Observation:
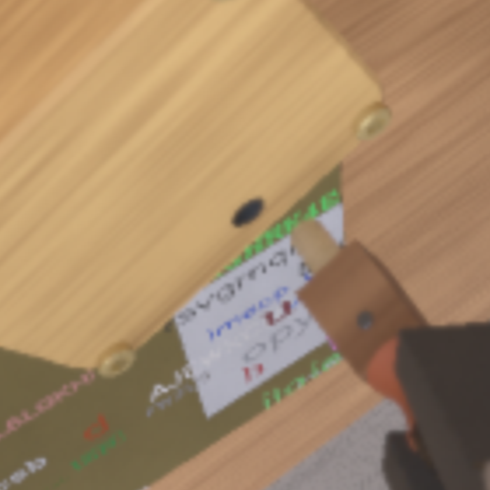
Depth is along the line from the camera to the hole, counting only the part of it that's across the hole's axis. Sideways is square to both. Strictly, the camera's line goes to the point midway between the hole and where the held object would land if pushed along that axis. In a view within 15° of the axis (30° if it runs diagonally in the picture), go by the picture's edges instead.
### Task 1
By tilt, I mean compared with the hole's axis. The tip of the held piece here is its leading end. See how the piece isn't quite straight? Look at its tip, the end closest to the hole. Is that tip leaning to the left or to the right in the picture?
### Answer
Right
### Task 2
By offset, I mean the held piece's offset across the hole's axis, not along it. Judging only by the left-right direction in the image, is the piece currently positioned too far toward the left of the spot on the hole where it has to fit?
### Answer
No
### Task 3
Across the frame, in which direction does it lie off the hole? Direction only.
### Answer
right
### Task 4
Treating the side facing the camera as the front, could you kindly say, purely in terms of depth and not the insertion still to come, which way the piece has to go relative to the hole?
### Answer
Toward the back
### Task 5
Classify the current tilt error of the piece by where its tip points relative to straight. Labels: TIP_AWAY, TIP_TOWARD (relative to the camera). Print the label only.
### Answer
TIP_AWAY
